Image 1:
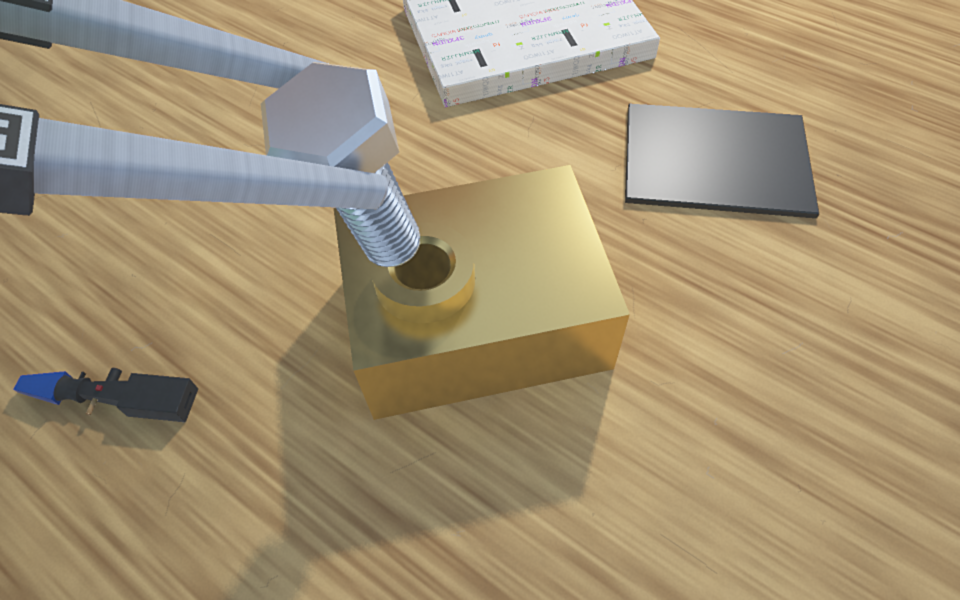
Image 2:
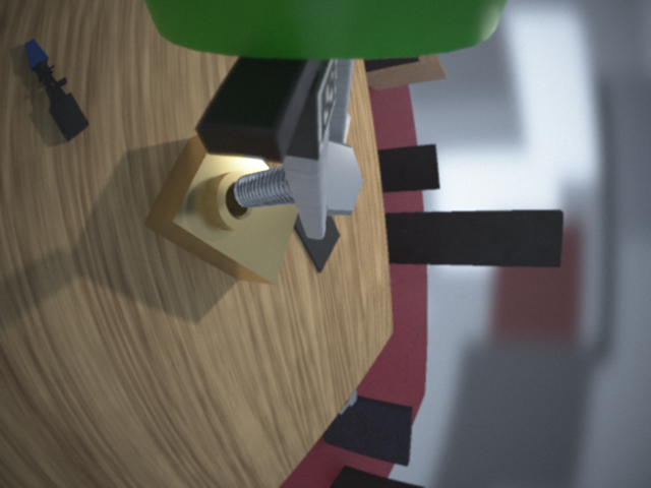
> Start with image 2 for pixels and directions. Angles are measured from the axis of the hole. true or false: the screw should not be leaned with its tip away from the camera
true
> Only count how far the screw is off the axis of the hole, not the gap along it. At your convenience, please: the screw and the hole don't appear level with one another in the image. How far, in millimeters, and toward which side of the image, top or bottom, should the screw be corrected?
Toward the bottom, 4.8 mm
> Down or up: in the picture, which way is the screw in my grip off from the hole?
up
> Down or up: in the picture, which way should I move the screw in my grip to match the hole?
down
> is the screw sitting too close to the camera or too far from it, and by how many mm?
too close to the camera, 7.1 mm
